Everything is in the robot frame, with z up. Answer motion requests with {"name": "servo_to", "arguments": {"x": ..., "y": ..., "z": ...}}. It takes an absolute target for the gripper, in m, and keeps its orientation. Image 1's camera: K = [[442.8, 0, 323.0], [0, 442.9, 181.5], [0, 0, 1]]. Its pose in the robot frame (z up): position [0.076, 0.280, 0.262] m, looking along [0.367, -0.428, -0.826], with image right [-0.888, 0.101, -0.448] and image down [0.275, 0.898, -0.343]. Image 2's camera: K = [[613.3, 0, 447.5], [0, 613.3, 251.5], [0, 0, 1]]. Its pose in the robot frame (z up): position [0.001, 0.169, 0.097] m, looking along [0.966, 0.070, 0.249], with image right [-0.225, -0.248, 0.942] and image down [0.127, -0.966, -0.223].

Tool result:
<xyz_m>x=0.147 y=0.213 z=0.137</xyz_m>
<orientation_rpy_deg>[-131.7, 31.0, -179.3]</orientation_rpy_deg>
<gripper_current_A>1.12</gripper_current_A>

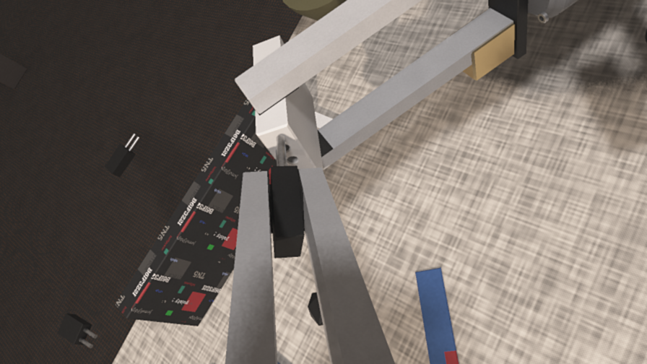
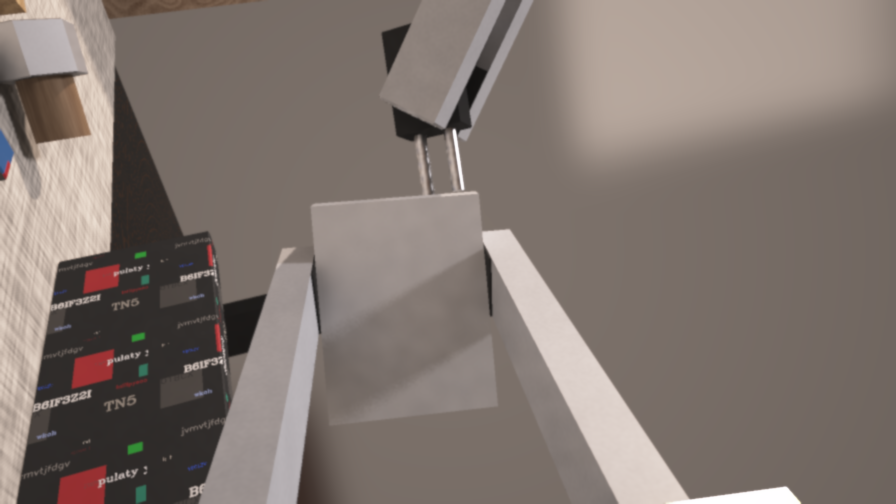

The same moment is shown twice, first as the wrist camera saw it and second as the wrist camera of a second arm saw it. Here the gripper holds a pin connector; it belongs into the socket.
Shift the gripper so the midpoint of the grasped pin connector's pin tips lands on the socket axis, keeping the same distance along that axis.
{"name": "servo_to", "arguments": {"x": 0.148, "y": 0.214, "z": 0.129}}
